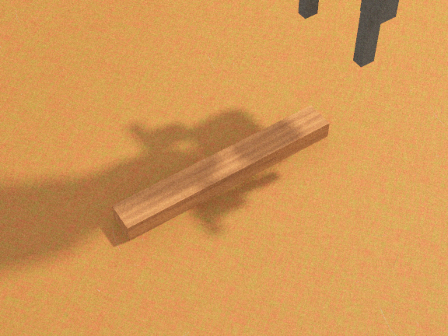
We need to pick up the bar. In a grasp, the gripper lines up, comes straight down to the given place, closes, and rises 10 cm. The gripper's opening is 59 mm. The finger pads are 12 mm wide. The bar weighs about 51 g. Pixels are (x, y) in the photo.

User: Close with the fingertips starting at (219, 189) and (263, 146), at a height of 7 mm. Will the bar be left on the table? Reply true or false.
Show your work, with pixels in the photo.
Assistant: Way in: a finger hits the bar at (216, 182).
Answer: true
